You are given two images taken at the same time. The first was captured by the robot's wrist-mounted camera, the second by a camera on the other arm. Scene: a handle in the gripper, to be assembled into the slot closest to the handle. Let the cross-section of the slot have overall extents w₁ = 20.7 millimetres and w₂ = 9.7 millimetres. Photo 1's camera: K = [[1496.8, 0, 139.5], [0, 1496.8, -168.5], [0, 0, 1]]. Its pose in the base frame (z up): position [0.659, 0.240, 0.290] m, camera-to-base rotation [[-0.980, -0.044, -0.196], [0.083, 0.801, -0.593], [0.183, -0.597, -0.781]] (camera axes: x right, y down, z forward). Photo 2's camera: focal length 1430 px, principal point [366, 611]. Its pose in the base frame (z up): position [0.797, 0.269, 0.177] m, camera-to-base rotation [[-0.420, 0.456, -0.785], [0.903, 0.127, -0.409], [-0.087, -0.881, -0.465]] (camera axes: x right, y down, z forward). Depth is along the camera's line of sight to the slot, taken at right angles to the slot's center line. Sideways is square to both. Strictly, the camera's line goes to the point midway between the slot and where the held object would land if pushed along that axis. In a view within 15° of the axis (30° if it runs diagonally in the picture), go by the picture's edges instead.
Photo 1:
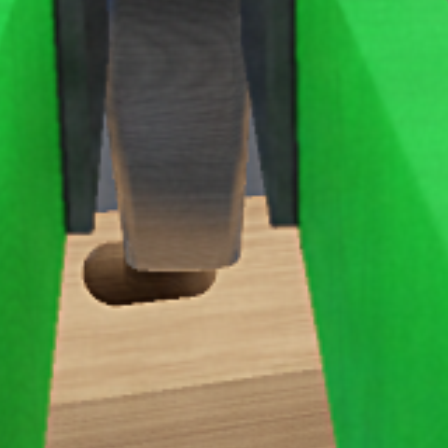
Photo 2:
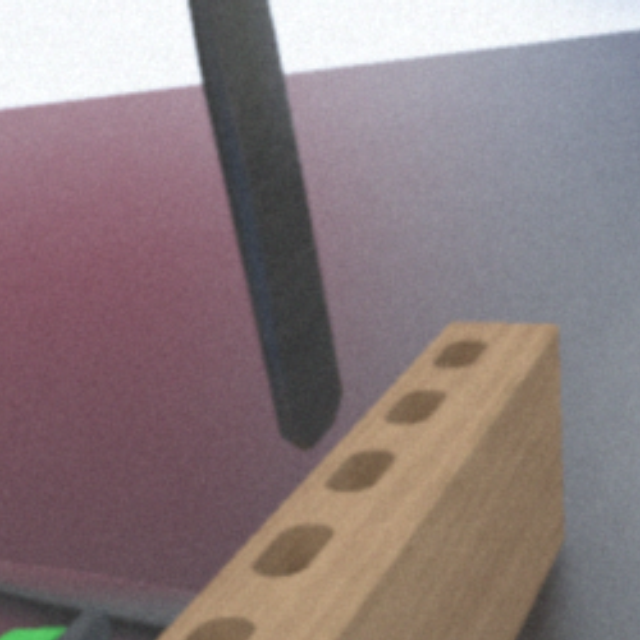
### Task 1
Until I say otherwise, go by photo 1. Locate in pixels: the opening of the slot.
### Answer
[150, 269]
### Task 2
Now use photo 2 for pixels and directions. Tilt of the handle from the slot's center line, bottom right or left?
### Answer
right
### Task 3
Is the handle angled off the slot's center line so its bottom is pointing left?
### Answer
no
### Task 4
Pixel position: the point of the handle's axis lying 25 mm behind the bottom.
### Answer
[287, 292]
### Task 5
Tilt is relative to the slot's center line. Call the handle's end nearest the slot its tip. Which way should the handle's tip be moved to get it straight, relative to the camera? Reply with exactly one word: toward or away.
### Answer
toward
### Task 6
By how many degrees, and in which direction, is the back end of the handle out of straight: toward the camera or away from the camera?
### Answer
12.1°, toward the camera
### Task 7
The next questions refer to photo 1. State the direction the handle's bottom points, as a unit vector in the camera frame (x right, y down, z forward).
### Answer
[0.04, 0.56, 0.83]
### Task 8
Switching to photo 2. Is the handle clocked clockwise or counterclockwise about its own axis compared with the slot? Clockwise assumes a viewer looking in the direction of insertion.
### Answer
clockwise
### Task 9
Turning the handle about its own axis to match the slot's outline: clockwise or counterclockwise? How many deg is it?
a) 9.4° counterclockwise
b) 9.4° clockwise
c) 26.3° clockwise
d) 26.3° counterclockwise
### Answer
a
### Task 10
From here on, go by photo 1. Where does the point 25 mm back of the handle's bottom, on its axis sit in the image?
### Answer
[180, 193]
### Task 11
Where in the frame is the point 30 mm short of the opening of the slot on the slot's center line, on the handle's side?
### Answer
[192, 186]
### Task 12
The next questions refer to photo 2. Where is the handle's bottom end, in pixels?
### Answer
[316, 434]
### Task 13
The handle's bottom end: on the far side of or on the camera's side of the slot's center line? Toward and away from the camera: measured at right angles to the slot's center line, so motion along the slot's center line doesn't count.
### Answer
camera's side
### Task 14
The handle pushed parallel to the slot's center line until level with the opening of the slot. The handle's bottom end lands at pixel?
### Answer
[329, 554]
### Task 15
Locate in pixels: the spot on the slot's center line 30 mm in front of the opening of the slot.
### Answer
[272, 377]
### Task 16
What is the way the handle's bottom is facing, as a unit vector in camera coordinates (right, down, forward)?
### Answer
[0.15, 0.75, 0.64]
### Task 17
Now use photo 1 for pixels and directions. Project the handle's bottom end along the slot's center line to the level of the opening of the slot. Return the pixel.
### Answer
[153, 314]
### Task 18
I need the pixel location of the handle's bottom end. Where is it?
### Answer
[183, 261]
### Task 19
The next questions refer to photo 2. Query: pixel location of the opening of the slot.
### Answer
[293, 549]
